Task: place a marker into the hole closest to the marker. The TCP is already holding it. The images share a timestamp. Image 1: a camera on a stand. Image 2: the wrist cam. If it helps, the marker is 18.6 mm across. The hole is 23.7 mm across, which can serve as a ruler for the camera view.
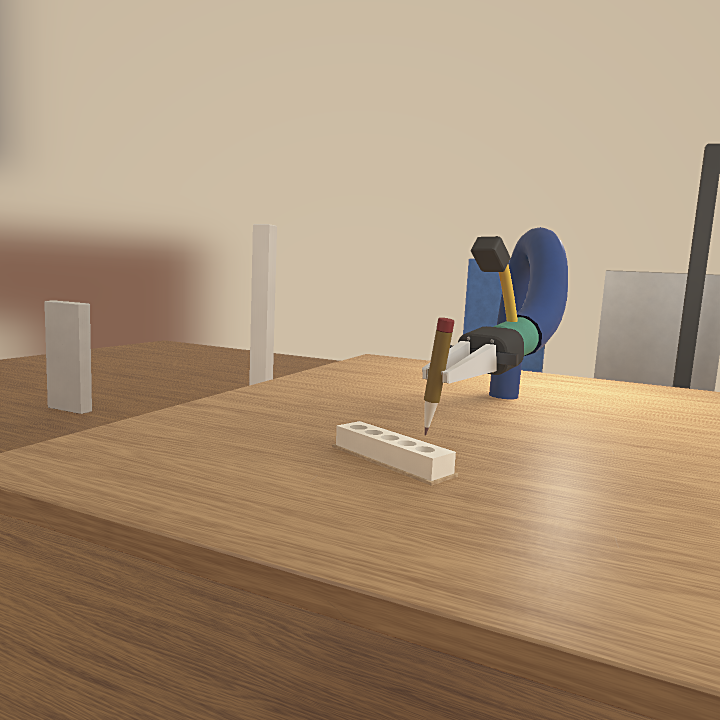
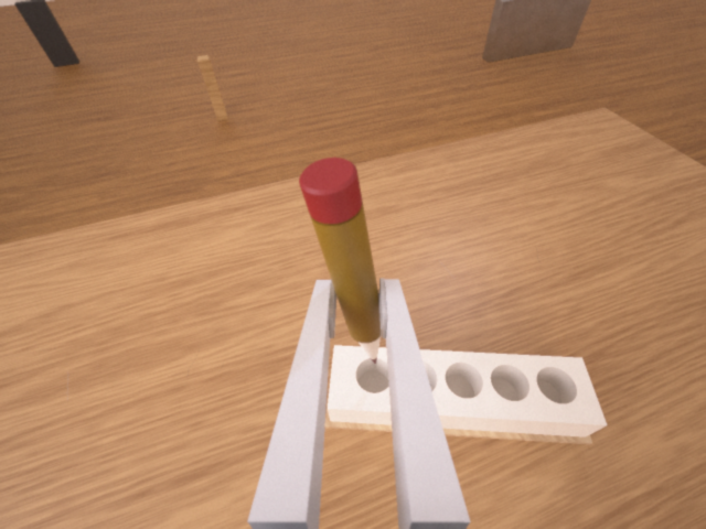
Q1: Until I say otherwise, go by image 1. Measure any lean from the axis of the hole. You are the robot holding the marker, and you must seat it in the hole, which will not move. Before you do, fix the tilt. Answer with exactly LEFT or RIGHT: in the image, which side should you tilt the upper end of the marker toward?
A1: LEFT
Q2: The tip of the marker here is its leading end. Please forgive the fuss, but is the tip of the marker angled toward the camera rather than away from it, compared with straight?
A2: No
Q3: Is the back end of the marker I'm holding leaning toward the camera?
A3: Yes.
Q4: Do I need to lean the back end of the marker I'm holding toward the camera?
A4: No.
